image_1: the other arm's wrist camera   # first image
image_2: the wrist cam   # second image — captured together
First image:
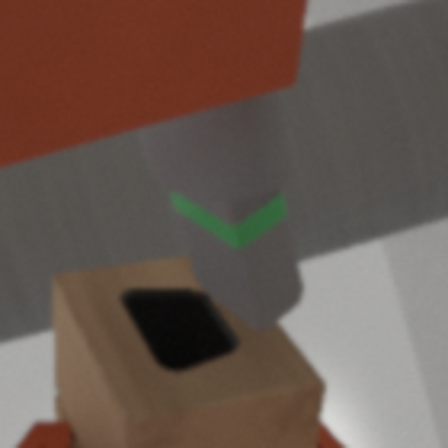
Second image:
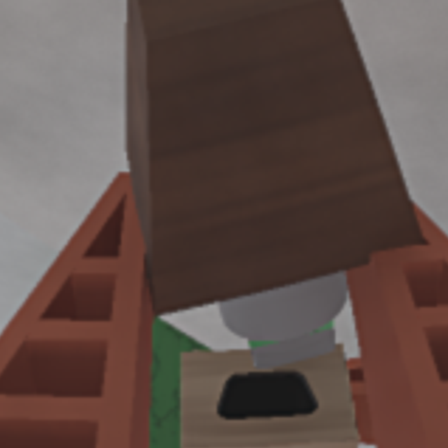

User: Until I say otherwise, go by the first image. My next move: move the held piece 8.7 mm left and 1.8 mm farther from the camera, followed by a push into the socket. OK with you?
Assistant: Not yet. Tilt the held piece's tail end 17° right, pivoting on its tip. Turn it 8° clockwise, as seen from its tail end. Then make that move, and guide it straight in.
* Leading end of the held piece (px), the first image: [255, 297]
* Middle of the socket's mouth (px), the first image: [180, 323]
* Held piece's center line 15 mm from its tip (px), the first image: [226, 186]
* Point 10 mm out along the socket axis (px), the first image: [185, 253]
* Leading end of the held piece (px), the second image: [291, 345]
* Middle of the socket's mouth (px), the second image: [266, 394]
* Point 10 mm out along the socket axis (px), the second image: [266, 361]
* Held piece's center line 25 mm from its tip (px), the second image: [281, 284]
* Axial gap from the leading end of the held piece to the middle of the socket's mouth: 5.7 mm
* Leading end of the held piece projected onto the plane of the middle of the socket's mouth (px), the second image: [291, 364]
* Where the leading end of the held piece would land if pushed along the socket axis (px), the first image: [251, 337]

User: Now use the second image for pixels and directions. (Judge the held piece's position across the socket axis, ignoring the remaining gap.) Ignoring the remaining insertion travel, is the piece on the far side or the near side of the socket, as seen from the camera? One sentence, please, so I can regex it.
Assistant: It is on the far side.

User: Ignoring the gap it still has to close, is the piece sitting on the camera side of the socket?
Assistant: No
